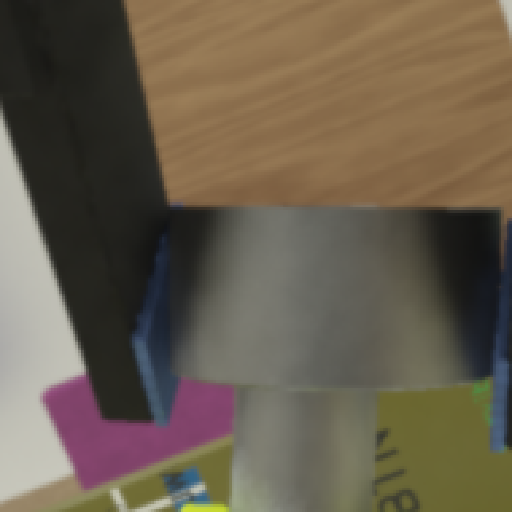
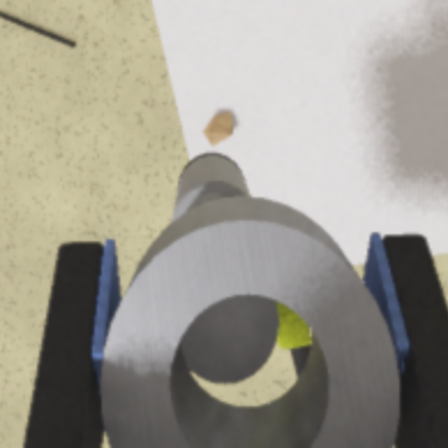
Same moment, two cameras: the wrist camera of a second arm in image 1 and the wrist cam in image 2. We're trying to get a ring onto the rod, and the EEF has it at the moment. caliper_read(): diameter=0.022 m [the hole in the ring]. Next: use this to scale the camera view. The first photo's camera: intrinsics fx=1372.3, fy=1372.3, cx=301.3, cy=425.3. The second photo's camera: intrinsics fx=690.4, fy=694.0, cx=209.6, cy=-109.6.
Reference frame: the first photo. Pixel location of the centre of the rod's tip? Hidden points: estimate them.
(307, 375)

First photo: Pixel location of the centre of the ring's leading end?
(333, 369)

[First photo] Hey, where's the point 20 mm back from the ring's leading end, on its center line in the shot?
(334, 208)

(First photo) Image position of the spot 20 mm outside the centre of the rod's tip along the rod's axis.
(314, 216)

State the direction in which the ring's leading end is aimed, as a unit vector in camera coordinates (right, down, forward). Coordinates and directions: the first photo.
[-0.01, 0.99, 0.16]

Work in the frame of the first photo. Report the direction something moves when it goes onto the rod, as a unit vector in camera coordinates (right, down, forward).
[-0.04, 0.98, 0.17]

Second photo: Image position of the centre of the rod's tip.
(224, 322)

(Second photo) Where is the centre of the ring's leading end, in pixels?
(245, 329)

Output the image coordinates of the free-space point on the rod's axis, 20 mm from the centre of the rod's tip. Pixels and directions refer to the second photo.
(229, 373)

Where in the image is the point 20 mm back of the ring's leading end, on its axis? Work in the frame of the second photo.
(249, 382)

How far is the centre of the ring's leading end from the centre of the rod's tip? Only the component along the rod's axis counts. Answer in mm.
1.1 mm

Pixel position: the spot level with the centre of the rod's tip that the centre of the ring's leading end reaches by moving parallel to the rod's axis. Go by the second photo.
(245, 327)

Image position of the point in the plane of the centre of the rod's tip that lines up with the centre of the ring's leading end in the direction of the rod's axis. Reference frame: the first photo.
(332, 378)

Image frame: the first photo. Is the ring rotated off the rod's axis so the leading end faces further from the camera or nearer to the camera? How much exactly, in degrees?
Nearer, 1 degree

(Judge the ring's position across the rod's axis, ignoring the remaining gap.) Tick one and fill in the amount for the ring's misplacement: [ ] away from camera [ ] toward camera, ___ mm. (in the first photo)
Toward camera, 1.4 mm

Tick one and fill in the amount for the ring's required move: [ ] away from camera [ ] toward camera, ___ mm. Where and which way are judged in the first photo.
Away from camera, 1.4 mm

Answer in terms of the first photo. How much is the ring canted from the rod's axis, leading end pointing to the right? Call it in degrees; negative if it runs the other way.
2

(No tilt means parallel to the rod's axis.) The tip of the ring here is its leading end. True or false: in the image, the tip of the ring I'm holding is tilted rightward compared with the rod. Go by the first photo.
True

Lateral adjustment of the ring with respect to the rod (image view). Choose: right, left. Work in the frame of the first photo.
Left

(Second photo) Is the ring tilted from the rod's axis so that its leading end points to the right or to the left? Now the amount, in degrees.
Right, 2 degrees

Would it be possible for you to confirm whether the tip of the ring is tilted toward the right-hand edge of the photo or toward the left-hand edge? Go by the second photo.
It is tilted toward the right-hand edge.

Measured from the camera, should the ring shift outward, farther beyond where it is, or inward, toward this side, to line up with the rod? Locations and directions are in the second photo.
Inward
